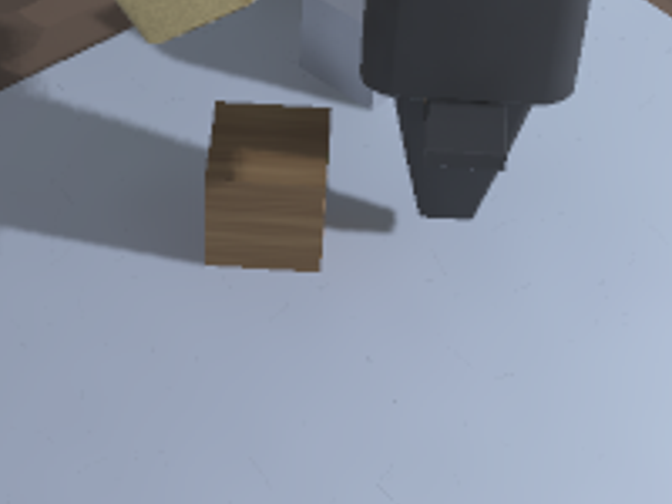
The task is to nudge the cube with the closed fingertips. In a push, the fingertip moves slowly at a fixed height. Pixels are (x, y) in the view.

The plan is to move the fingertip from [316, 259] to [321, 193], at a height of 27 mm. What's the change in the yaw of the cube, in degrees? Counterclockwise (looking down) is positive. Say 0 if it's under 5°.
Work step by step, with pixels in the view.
In the view, it goes mostly up.
The center of mass is at [268, 187]. Projected to the push's height, it's at [268, 162].
The push's line passes right of the center of mass.
Pushing up, right of the center of mass, turns it counterclockwise.
Answer: 15
